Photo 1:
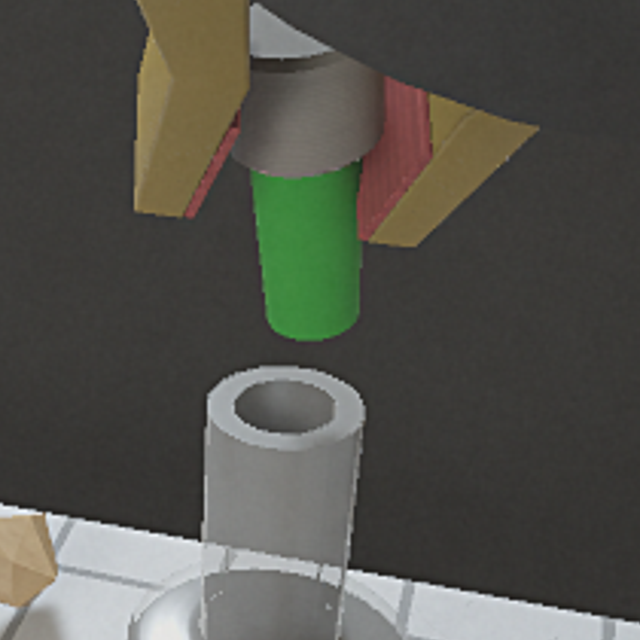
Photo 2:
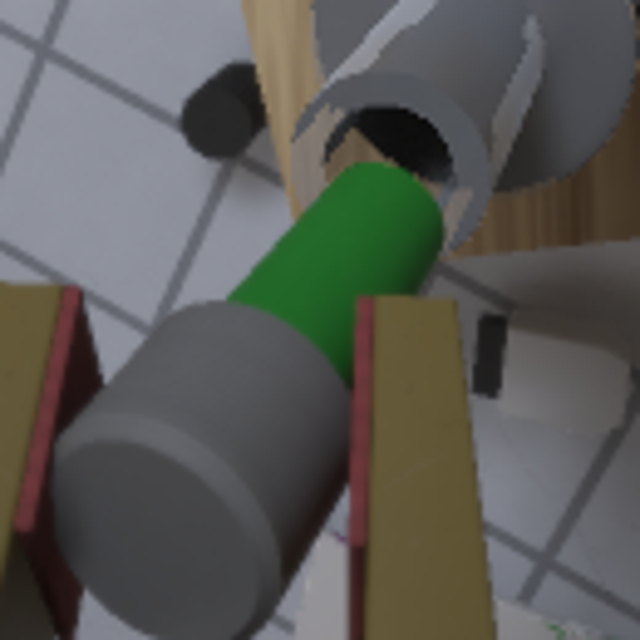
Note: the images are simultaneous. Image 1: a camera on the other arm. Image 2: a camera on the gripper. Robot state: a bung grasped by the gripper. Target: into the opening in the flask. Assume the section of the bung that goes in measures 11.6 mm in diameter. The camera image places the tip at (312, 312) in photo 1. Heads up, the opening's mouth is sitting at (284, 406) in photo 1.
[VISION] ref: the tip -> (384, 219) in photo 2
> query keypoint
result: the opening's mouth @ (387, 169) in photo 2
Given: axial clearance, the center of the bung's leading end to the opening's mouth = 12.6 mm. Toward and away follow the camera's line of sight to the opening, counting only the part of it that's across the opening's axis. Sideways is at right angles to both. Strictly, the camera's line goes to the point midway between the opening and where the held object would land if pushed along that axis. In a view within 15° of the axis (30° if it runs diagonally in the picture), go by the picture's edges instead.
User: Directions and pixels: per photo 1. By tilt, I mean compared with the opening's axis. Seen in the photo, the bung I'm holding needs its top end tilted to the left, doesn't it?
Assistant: No
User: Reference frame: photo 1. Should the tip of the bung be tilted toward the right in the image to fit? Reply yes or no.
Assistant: no
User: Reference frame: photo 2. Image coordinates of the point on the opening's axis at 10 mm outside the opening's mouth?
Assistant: (360, 214)
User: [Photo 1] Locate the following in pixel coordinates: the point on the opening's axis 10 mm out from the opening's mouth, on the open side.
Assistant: (289, 336)
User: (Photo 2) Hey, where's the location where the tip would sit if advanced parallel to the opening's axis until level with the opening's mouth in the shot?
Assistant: (417, 163)
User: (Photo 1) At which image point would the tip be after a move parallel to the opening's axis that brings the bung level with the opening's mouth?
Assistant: (305, 400)
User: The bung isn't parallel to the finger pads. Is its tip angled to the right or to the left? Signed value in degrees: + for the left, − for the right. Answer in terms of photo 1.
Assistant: -21
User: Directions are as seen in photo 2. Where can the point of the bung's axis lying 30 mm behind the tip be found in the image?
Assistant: (209, 462)
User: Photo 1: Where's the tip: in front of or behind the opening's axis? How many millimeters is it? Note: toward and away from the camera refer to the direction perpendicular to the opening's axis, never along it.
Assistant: Behind, 1.6 mm
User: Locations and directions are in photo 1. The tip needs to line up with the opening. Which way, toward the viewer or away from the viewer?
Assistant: Toward
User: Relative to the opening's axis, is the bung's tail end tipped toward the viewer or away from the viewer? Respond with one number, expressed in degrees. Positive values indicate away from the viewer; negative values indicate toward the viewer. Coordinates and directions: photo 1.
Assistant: -10
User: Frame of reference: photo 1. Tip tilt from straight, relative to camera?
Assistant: 10° away from the camera.
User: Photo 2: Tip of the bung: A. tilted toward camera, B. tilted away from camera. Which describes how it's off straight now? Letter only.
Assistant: A
